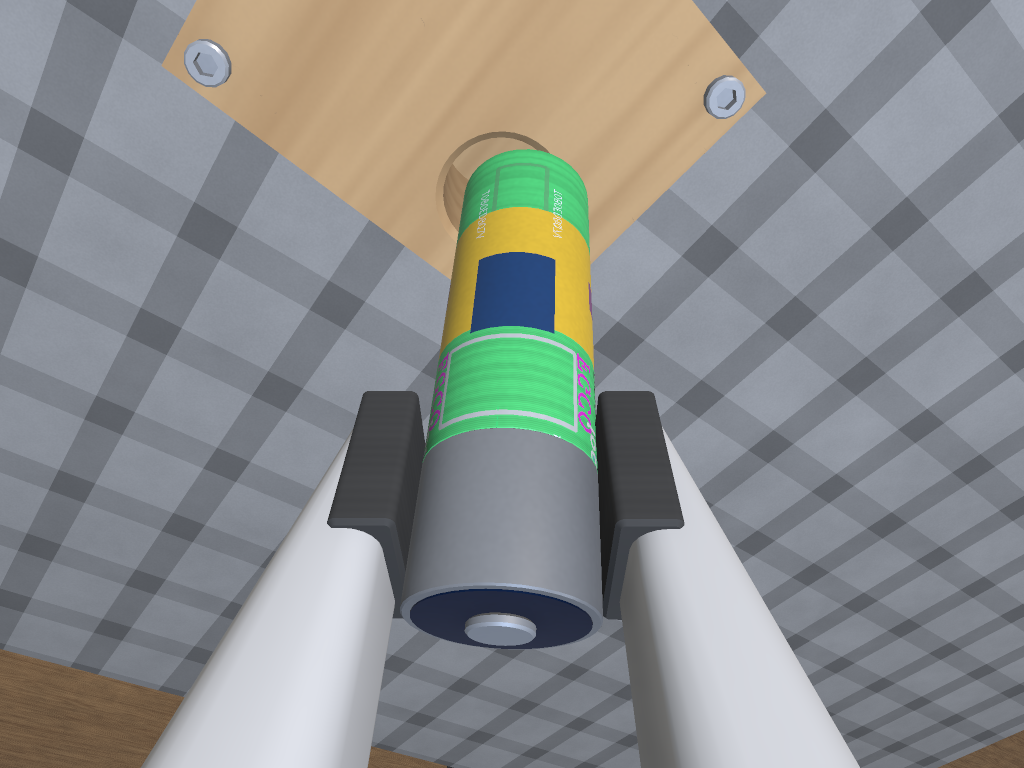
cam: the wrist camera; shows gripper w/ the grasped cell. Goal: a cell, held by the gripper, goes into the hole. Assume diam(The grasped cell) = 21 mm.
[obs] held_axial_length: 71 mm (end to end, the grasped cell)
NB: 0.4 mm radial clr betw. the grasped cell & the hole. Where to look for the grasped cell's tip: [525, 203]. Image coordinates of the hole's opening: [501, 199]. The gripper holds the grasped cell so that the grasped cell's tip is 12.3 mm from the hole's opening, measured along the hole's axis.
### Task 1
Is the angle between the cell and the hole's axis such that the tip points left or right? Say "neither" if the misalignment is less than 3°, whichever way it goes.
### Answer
right
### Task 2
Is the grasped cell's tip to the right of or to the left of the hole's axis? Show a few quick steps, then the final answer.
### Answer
Tip at [525, 203], hole at [501, 199]
Gap along the axis ≈ 12.3 mm
Pushed straight in, it lands at [520, 178]
Its miss has a component of 22.6 px right
Scale that way ≈ 5.36 px/mm
Offset = 22.6 / 5.36 = 4.2 mm
Answer: right
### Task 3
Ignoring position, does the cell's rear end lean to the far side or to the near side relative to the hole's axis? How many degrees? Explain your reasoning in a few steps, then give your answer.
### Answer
Tip at [525, 203]
50 mm back along its center line: [510, 456]
If it were straight, that would be at [565, 374]
The difference has a component of 83.0 px to the far side
At about 6.67 px/mm, that's 83.0 / 6.67 = 12.4 mm
Its rear end leans asin(12.4 / 50) = 14° that way, so its tip points to the near side
Answer: far side, 14°
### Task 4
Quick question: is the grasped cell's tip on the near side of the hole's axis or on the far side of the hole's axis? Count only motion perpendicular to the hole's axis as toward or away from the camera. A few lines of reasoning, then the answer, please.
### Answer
Tip at [525, 203], hole at [501, 199]
Gap along the axis ≈ 12.3 mm
Pushed straight in, it lands at [520, 178]
Its miss has a component of 16.0 px to the near side
Scale that way ≈ 5.25 px/mm
Offset = 16.0 / 5.25 = 3.0 mm
Answer: near side
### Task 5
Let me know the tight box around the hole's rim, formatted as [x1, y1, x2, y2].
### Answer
[443, 139, 557, 252]
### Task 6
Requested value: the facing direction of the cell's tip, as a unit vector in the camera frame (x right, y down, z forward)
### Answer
[0.05, -0.79, 0.61]
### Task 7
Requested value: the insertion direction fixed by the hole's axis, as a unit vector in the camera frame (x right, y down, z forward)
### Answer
[-0.07, -0.59, 0.80]
